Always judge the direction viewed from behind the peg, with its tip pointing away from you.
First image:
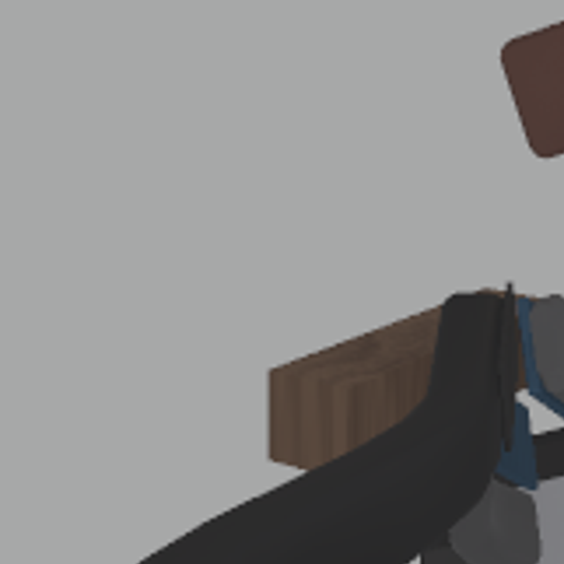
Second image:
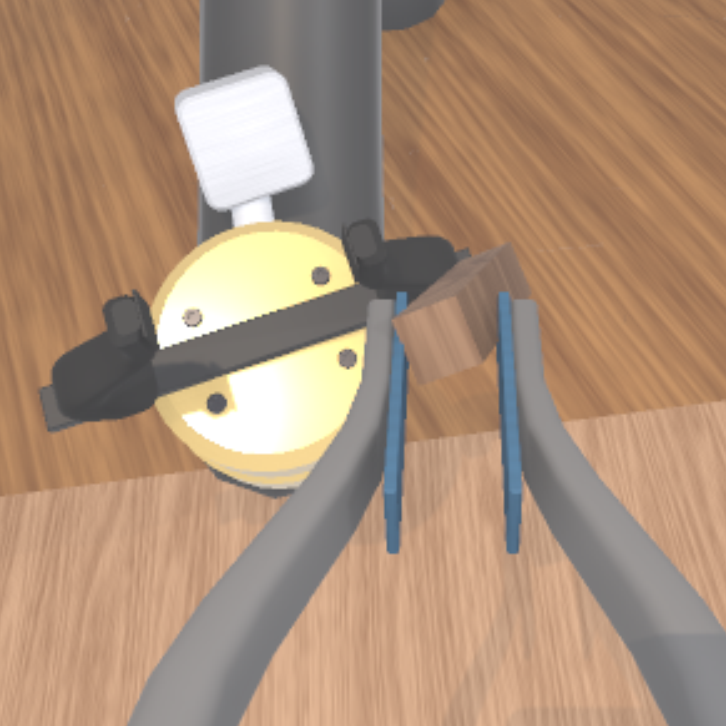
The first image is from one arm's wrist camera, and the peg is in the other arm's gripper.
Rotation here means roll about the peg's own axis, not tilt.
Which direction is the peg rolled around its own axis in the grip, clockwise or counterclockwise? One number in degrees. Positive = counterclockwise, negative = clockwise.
23
